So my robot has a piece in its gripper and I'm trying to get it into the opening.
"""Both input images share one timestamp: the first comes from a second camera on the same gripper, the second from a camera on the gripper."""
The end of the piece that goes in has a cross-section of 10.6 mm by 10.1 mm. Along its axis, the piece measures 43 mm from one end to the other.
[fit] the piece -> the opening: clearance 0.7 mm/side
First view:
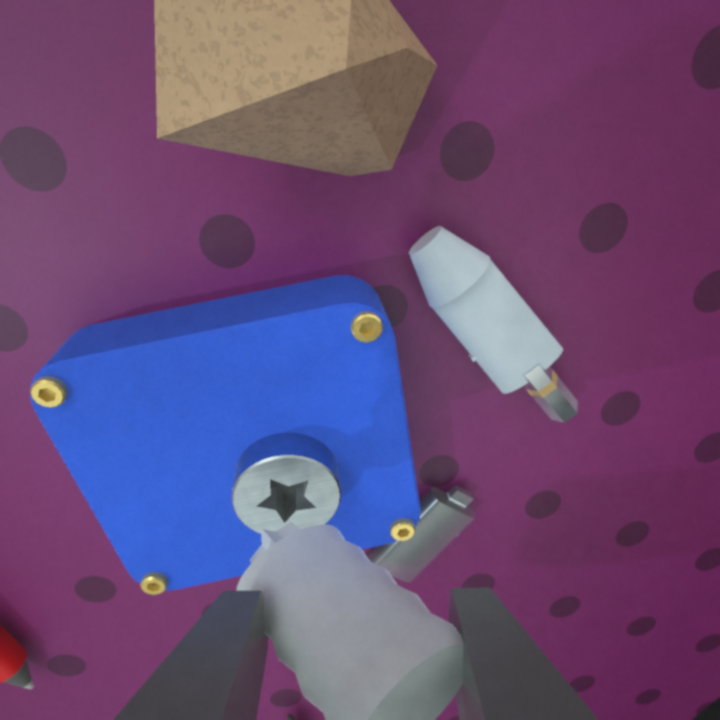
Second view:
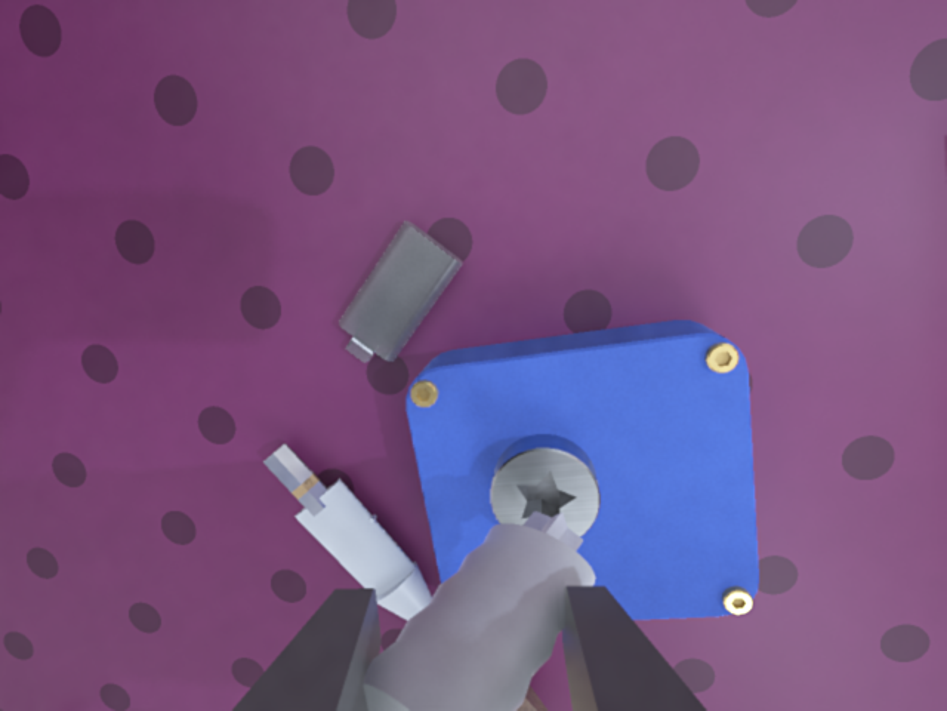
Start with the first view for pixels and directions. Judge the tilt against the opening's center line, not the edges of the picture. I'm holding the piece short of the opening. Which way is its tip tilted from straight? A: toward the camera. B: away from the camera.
B
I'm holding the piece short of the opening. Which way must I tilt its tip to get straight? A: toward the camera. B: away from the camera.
A
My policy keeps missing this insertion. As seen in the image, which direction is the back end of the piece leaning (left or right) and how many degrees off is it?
Right, 27 degrees
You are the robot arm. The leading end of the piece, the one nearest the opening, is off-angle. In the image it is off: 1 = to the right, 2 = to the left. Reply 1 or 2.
2
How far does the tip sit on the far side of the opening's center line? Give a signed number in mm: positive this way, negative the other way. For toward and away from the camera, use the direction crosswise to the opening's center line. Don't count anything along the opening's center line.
1
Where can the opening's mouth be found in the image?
[287, 499]
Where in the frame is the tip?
[274, 545]
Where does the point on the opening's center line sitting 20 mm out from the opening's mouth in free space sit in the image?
[286, 576]
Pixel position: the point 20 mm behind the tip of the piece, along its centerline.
[327, 602]
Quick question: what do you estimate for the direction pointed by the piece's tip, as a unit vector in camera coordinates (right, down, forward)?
[-0.58, -0.19, 0.80]
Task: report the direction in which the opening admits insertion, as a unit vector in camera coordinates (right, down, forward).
[-0.12, -0.46, 0.88]
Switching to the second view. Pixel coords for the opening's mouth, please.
[544, 499]
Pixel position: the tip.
[557, 530]
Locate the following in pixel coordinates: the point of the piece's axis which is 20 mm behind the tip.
[500, 606]
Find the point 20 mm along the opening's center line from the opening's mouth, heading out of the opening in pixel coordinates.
[544, 555]
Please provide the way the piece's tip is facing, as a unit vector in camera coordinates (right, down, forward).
[0.59, -0.38, 0.71]
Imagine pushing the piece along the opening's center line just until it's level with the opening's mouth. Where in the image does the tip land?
[556, 499]
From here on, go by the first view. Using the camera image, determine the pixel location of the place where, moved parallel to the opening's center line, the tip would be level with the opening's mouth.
[276, 501]
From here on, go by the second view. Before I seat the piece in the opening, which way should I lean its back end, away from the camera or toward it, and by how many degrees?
Toward the camera, by 12 degrees.
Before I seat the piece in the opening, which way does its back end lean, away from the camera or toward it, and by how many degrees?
Away from the camera, by 12 degrees.
